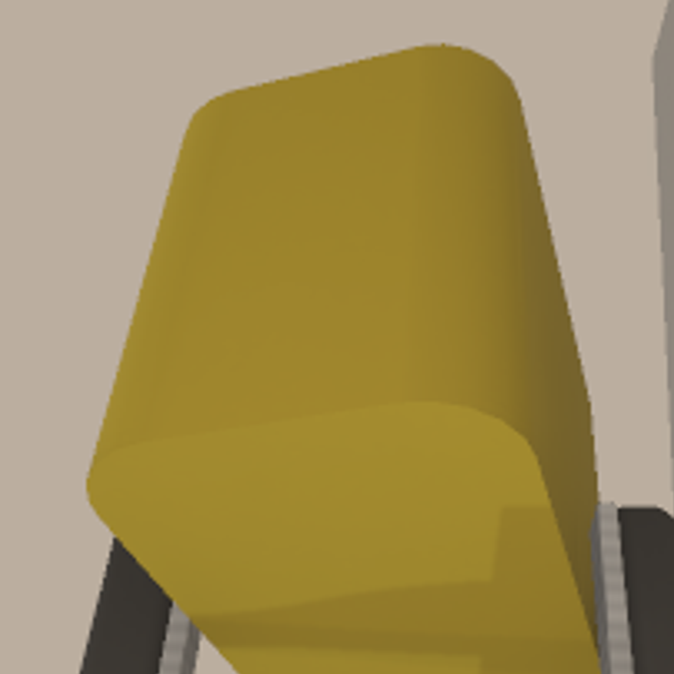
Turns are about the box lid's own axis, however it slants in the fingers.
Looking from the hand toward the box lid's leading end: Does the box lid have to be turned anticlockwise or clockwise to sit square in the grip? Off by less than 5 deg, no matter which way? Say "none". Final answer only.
clockwise
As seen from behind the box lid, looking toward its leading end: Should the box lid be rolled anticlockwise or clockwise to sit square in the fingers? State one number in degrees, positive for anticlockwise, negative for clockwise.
-16
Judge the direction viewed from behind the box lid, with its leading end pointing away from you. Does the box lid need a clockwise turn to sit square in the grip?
yes
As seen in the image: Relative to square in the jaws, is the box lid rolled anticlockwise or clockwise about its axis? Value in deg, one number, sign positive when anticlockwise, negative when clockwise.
16
